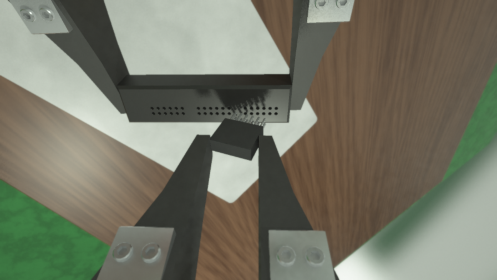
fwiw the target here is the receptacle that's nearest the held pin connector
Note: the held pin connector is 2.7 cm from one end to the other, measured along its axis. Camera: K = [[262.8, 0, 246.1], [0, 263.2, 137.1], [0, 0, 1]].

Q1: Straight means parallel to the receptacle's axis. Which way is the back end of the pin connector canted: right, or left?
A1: It's canted left.
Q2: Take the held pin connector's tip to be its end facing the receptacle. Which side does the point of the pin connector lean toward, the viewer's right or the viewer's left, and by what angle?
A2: The viewer's right, 20°
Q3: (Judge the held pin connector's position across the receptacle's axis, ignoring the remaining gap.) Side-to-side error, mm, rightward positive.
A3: -5.9 mm
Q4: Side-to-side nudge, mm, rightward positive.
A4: 5.9 mm
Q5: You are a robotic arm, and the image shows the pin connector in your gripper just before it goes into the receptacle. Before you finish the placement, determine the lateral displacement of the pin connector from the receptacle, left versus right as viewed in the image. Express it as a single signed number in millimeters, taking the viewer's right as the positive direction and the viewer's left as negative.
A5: -5.9 mm
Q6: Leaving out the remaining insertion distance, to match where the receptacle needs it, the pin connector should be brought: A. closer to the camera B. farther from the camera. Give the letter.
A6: A
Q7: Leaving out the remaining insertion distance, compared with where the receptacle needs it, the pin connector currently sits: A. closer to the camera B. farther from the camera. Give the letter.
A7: B
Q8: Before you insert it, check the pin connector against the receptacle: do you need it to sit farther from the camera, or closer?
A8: Closer
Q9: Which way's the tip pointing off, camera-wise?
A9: Toward the camera.
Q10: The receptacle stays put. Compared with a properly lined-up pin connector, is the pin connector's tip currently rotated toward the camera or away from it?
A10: The tip is rotated 5° toward the camera.
